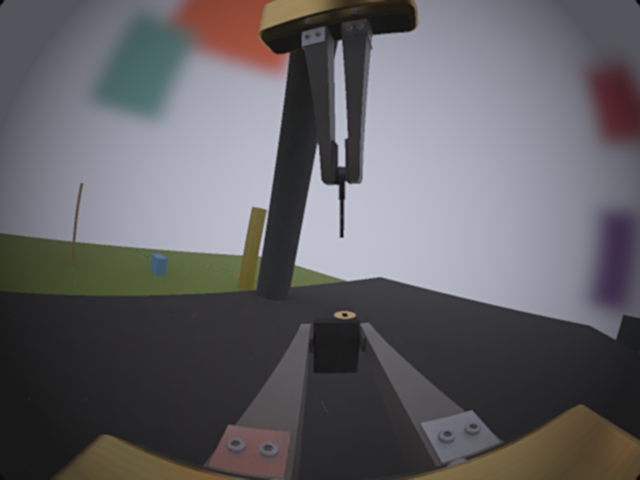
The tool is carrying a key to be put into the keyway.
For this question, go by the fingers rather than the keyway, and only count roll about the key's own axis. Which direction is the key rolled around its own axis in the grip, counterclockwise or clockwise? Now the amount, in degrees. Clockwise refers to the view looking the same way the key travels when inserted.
Unclear from this view: somewhere between 19° clockwise and 21° counterclockwise. A closer look or another angle would help.

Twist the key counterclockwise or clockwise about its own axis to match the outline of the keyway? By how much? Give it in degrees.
Unclear from this view: somewhere between 14° clockwise and 26° counterclockwise. A closer look or another angle would help.

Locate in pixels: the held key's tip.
(341, 237)

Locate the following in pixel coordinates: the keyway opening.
(344, 314)

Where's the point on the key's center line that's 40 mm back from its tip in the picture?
(342, 169)

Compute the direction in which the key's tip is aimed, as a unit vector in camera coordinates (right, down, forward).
[-0.01, 1.00, 0.03]

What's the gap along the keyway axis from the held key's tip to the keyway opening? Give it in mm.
45.9 mm

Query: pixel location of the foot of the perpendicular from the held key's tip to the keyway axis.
(345, 237)

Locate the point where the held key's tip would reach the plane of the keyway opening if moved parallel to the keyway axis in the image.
(340, 314)
